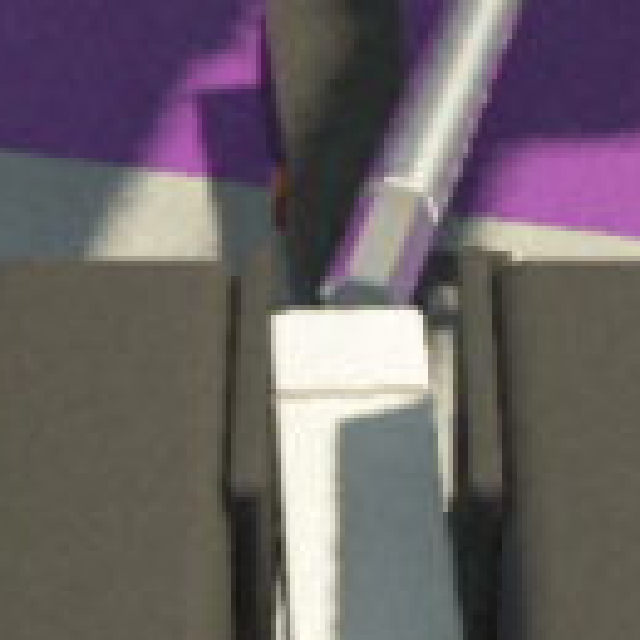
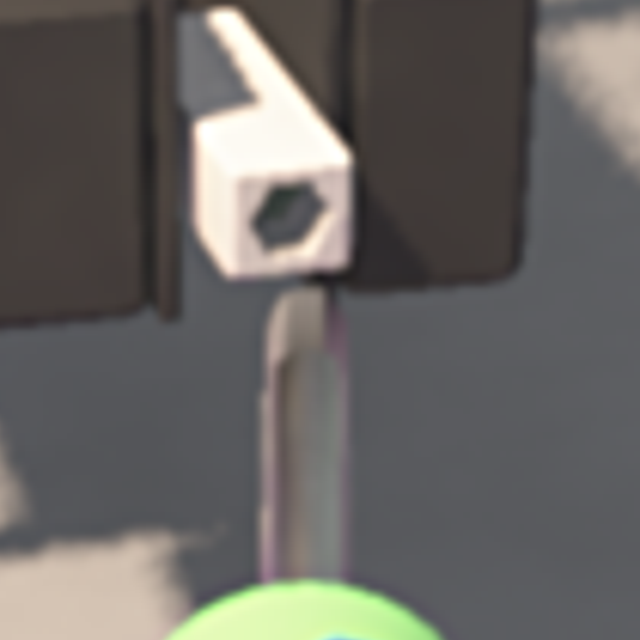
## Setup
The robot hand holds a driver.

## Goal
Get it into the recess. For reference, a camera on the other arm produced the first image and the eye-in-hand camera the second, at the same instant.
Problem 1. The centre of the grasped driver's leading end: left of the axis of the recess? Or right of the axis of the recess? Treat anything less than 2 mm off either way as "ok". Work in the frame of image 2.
ok
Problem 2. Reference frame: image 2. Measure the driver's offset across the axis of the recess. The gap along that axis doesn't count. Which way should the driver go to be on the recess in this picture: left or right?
right
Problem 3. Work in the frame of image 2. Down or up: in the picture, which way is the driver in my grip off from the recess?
down
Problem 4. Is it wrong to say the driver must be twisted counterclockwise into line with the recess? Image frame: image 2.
Yes
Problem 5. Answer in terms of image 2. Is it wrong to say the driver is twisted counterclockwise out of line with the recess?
No
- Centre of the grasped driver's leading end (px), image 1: (360, 307)
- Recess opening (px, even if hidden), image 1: (344, 362)
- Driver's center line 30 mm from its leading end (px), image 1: (464, 48)
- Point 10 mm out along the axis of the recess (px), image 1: (334, 260)
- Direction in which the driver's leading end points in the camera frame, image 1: [-0.24, 0.61, -0.76]
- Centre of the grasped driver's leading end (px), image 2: (307, 320)
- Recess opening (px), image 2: (290, 219)
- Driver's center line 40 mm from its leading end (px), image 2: (306, 617)
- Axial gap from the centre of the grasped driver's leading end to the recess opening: 9.2 mm
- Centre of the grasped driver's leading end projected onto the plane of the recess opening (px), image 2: (268, 263)
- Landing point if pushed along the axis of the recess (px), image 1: (370, 401)
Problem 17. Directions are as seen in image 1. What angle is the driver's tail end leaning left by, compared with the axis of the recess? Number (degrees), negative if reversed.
-17
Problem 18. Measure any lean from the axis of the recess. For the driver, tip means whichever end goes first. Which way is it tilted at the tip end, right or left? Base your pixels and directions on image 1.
left
